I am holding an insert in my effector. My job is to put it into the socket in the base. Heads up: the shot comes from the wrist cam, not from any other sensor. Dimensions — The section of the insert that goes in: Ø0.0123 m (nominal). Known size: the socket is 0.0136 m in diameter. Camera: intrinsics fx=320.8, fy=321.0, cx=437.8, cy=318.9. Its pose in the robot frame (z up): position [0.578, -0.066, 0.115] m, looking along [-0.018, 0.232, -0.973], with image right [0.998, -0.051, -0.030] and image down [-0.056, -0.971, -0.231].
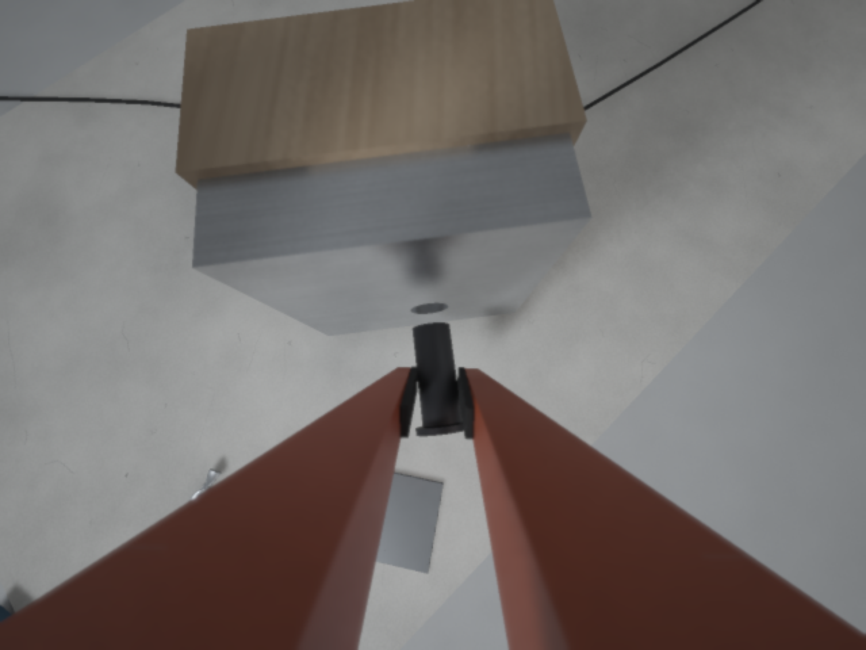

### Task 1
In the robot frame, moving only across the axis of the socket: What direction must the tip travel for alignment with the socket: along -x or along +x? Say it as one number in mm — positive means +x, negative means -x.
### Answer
0.0
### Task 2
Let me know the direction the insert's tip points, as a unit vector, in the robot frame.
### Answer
[-0.07, 1.00, 0.00]
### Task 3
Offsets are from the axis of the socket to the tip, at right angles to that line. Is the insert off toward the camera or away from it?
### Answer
toward
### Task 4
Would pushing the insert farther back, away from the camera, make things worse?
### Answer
No
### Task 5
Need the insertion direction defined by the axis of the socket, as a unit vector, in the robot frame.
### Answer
[-0.07, 1.00, 0.00]
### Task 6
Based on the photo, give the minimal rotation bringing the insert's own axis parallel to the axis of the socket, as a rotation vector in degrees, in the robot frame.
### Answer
[0, 0, 0]
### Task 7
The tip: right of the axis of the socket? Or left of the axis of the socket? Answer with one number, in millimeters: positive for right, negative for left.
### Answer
-0.2
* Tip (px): [431, 327]
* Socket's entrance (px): [429, 308]
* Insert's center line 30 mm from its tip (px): [442, 423]
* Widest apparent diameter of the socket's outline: 38 px
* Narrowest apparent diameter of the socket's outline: 10 px
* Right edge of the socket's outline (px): [448, 306]
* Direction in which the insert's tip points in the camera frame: [-0.12, -0.97, 0.23]
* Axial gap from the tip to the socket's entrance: 8.5 mm
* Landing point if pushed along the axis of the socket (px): [428, 302]
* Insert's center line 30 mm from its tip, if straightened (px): [442, 423]
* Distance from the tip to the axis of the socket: 8.2 mm
